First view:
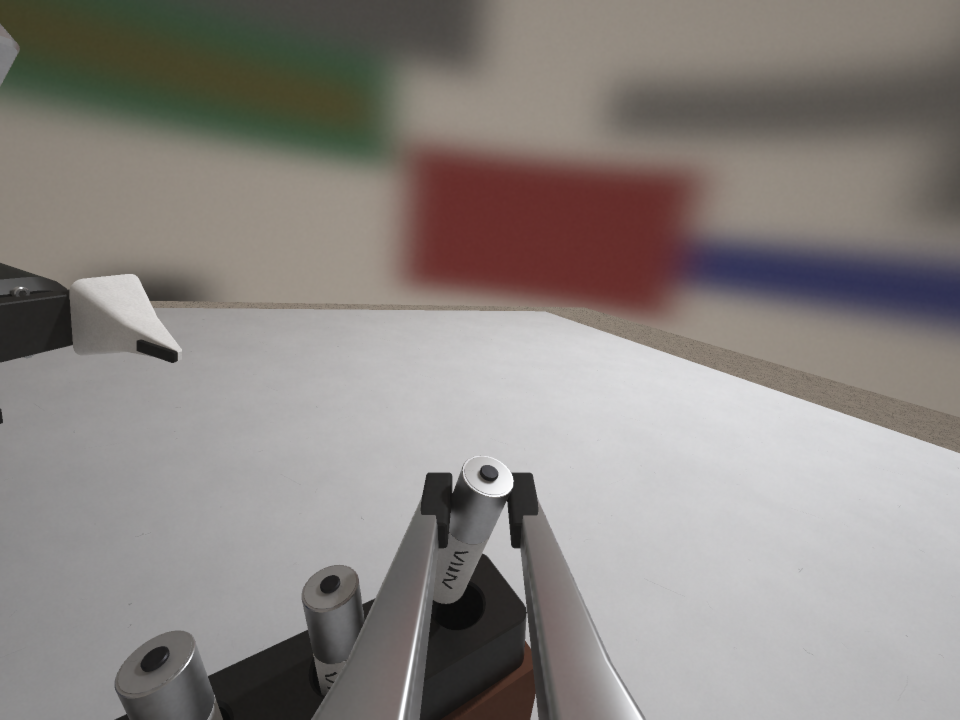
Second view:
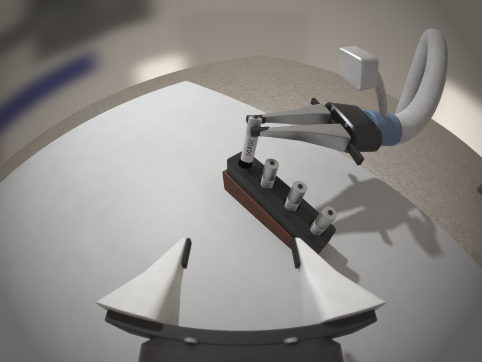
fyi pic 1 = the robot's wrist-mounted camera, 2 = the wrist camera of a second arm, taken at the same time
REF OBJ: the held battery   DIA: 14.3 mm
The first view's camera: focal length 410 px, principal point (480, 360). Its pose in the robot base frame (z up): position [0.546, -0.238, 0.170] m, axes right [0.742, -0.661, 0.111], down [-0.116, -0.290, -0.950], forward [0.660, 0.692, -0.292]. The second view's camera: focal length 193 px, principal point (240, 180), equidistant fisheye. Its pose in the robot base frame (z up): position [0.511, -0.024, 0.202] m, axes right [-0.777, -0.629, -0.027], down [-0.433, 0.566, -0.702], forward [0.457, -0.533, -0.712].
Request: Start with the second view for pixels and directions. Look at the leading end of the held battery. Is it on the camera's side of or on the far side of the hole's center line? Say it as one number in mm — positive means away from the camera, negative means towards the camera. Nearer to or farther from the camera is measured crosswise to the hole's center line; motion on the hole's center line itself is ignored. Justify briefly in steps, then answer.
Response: The second view: tip at (246, 159), hole at (245, 163)
The first view: tip at (443, 581), hole at (457, 603)
Let g be the gap along the axis, d the offset away from the second view's camera, and s the offset to the right in the second view
s ≈ 1.1 mm
In the second view it looks 3.9 mm out along the axis: 0.7 g + 0.71 d = 3.9
In the first view it looks -4.2 mm across the axis (right is positive): 0.95 d - 0.33 s = -4.2
Solving: g = 9.7 mm, d = -4.0 mm
=> -4.0

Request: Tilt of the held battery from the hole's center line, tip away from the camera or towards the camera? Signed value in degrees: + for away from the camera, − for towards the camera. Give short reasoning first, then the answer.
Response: If it were straight, the held battery would be seen about 46° from end-on
It's seen about 64° from end-on
Its tail end leans 64 - 46 = 18° away from the camera, so its tip points towards the camera
=> -18

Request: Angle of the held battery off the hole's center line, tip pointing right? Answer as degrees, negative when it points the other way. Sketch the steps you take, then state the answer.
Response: Tip at (246, 159)
50 mm back along its center line: (255, 117)
If it were straight, that would be at (250, 123)
The difference has a component of 4.4 px right
At about 1.0 px/mm, that's 4.4 / 1.0 = 4.4 mm
Its tail end leans asin(4.4 / 50) = 5° that way, so its tip points left
=> -5
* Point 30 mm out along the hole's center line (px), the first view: (455, 532)
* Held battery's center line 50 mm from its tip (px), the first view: (488, 474)
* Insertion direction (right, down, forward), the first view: [0.00, 0.93, 0.36]
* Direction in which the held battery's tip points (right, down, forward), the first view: [-0.28, 0.83, 0.49]
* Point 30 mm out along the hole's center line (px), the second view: (247, 143)
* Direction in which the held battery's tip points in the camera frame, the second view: [-0.17, 0.82, 0.54]
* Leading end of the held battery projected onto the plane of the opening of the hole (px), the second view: (246, 165)
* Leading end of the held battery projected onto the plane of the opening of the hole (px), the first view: (444, 603)

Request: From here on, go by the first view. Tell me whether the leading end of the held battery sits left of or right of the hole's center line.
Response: Left

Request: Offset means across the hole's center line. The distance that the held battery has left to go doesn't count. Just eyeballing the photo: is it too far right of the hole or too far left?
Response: It's too far left.
